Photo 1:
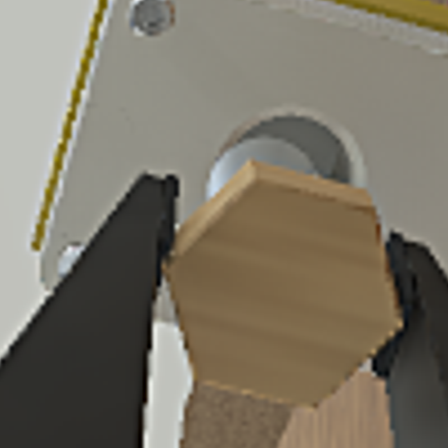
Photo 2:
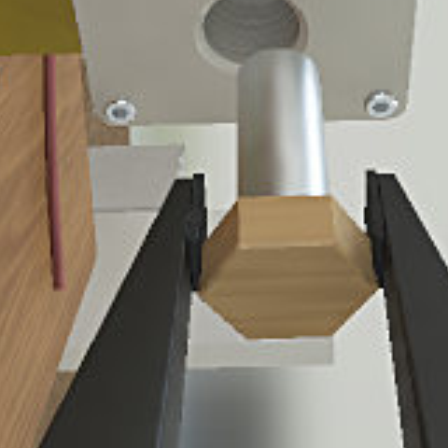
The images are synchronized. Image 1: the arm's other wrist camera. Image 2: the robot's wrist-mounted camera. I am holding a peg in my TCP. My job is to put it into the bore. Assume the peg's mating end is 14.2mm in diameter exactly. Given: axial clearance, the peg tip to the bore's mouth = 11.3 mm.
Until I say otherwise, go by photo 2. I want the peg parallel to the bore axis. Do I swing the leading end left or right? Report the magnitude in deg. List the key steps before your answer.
Leading end at [277, 76]
30 mm back along its center line: [284, 208]
If it were straight, that would be at [280, 208]
The difference has a component of 4.1 px right
At about 6.61 px/mm, that's 4.1 / 6.61 = 0.6 mm
Its back end leans asin(0.6 / 30) = 1° that way, so its leading end points left
=> 1 degree right

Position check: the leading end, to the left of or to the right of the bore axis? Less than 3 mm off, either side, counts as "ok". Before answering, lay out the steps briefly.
Leading end at [277, 76], bore at [251, 34]
Gap along the axis ≈ 11.3 mm
Pushed straight in, it lands at [277, 35]
Its miss has a component of 25.5 px right
Scale that way ≈ 5.56 px/mm
Offset = 25.5 / 5.56 = 4.6 mm
=> Right

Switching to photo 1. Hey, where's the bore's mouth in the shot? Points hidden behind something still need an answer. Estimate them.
[289, 180]

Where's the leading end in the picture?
[263, 190]

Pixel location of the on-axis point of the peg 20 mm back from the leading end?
[271, 230]

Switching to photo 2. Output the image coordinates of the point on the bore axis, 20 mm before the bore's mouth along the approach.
[250, 110]

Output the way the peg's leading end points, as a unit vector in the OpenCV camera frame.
[-0.03, -0.69, 0.72]

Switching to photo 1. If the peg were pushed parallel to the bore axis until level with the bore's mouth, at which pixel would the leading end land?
[258, 169]

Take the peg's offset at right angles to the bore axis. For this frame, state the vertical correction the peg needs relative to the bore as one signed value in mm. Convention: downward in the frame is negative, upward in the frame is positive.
-1.7 mm
